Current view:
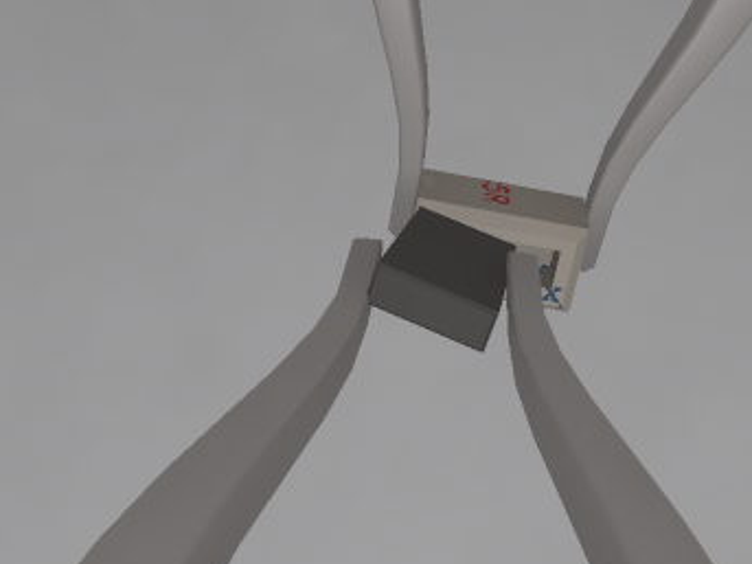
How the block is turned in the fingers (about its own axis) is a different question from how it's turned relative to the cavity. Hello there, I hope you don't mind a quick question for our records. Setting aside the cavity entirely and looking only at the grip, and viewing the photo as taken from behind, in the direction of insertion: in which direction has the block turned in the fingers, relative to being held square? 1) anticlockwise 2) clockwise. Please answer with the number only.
2
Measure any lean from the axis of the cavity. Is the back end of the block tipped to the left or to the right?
left
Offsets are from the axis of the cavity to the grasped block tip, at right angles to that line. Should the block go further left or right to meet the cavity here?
right
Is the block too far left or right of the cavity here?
left
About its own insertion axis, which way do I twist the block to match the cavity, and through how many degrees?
Counterclockwise, through 9 degrees.
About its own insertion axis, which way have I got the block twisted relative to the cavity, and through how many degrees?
Clockwise, through 9 degrees.
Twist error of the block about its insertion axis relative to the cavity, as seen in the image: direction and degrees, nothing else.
clockwise 9°
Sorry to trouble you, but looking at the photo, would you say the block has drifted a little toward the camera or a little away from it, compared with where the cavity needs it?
toward
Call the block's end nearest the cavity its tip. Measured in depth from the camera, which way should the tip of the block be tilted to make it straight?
Toward the camera
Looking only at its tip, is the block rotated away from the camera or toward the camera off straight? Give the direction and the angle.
Away from the camera, 13°
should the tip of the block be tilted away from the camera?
no
